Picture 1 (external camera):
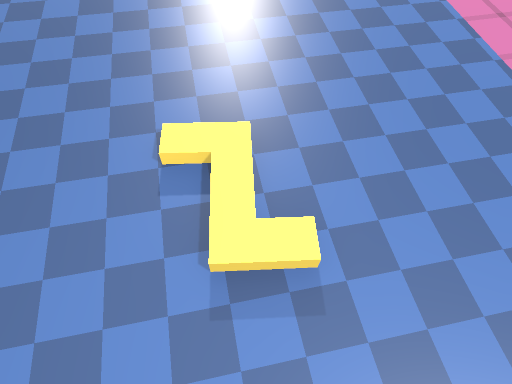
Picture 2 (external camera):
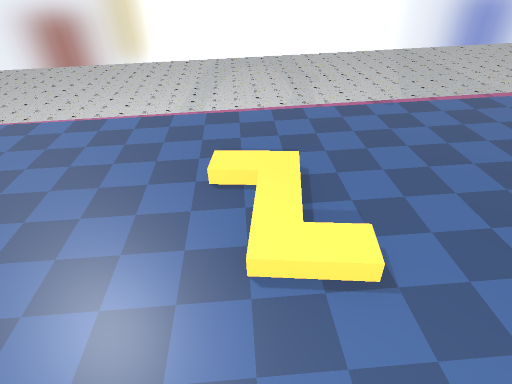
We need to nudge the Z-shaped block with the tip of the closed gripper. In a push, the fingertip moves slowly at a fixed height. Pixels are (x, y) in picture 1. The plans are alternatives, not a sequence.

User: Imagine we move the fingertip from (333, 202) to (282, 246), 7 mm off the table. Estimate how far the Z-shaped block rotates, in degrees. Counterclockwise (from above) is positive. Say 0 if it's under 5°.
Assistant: -19

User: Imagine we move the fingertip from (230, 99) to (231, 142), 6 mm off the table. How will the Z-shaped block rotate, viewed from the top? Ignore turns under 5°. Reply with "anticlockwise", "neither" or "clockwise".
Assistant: neither

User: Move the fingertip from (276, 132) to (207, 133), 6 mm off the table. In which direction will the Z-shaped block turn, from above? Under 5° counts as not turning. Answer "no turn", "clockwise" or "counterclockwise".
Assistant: counterclockwise

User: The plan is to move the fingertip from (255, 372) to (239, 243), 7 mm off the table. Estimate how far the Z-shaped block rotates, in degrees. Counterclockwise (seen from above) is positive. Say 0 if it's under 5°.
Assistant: 0

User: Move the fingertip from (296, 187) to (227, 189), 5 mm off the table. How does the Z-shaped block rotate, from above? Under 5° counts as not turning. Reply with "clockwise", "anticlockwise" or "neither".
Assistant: neither

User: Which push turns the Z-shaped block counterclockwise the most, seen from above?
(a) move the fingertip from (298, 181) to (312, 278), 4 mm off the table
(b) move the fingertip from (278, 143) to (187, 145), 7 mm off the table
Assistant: (b)
